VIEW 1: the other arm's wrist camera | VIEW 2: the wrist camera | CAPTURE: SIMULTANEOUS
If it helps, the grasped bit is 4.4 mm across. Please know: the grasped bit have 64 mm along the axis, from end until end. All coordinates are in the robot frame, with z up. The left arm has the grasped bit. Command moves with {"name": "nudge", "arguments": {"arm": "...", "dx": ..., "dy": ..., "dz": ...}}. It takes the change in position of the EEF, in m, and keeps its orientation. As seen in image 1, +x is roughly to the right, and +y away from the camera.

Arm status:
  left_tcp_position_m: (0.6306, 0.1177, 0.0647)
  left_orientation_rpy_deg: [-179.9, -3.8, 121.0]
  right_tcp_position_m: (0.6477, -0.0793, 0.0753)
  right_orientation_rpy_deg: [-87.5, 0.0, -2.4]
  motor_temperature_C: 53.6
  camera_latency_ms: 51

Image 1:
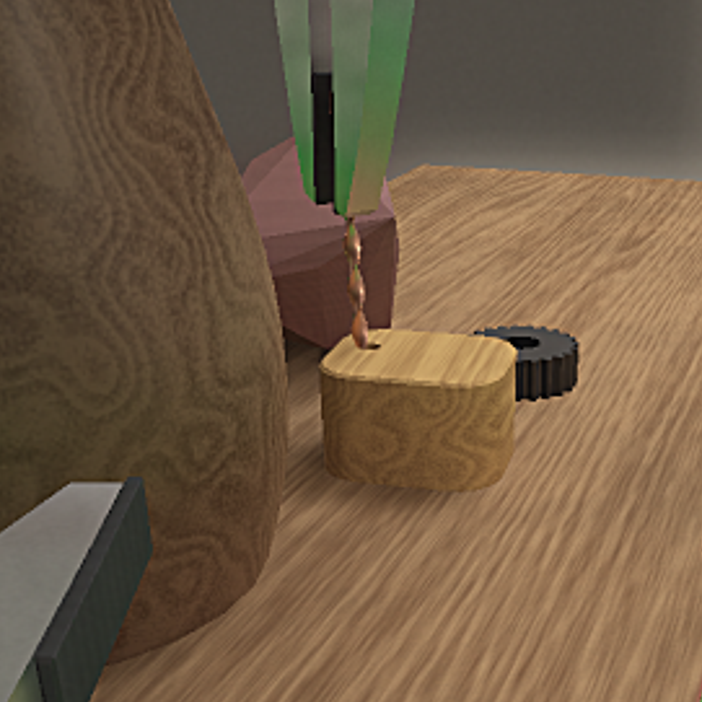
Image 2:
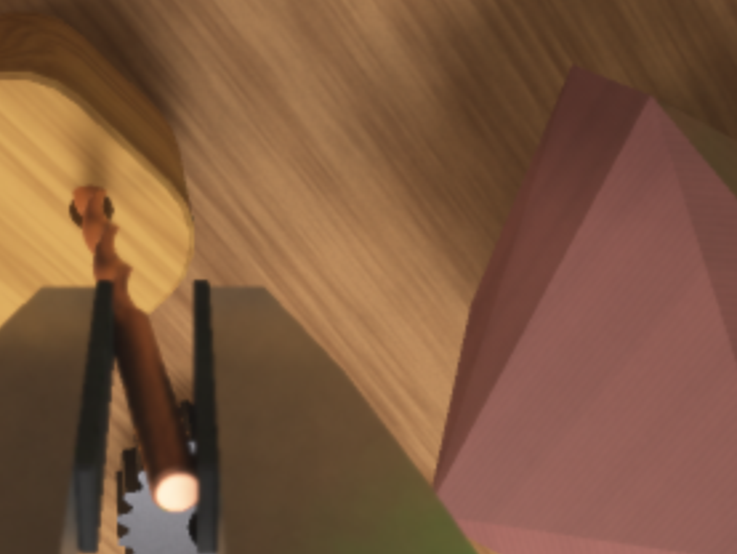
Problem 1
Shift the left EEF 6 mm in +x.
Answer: {"name": "nudge", "arguments": {"arm": "left", "dx": 0.0060, "dy": 0.0000, "dz": 0.0000}}
